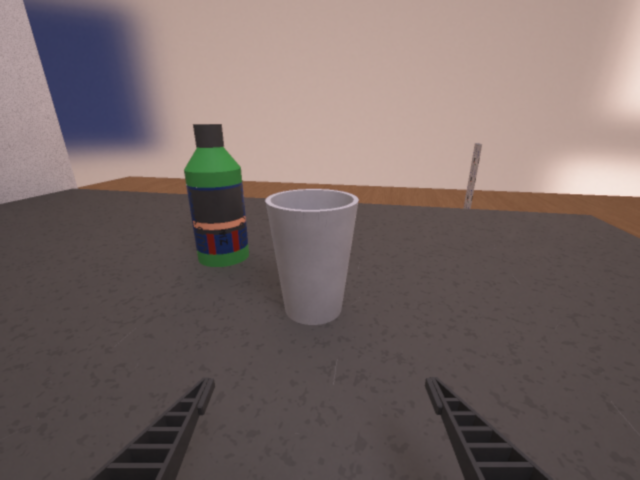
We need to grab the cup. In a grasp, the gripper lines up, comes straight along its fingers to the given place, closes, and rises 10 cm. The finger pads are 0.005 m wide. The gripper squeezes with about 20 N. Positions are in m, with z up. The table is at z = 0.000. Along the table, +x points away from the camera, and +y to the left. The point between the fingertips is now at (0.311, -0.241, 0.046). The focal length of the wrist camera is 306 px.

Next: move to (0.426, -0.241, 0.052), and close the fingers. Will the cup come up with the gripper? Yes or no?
Yes
